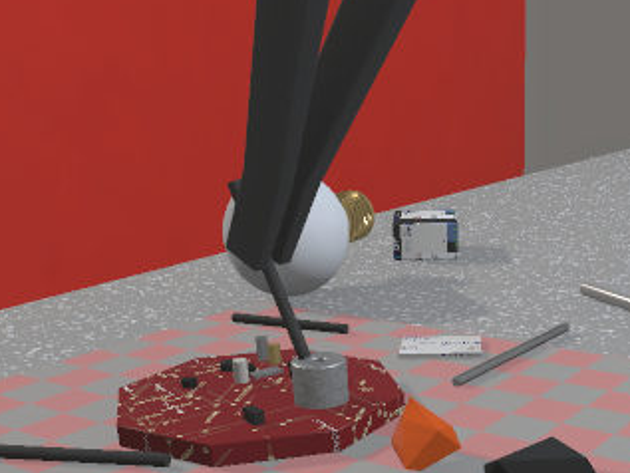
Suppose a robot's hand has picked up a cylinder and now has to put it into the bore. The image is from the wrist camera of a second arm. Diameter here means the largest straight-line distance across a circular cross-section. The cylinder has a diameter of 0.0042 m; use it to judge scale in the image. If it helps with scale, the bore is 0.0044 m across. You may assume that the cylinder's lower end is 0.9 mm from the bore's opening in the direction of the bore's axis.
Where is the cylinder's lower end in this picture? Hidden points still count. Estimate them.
(305,358)

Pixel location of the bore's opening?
(318,359)

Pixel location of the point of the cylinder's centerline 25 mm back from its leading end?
(274,282)

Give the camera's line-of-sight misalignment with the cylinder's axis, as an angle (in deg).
85

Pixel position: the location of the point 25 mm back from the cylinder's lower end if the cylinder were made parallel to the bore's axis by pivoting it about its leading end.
(298,279)

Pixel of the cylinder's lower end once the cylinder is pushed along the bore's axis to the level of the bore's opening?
(305,360)

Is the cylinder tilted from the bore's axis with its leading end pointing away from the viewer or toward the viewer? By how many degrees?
11° toward

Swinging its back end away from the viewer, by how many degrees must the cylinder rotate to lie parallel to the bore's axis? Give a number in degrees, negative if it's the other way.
-11

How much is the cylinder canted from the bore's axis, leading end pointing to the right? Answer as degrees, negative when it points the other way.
18

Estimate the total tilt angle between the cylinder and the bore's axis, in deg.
21
